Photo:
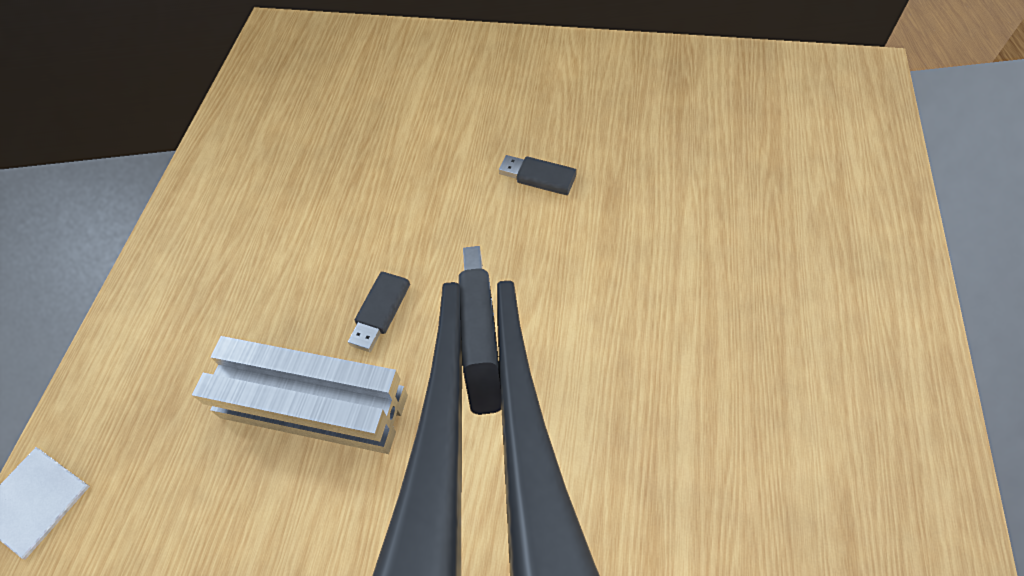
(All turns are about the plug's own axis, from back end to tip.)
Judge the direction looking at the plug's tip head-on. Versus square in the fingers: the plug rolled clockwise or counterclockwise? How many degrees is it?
Clockwise, 5°
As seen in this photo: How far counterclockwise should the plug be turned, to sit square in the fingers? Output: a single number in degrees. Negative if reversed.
-5
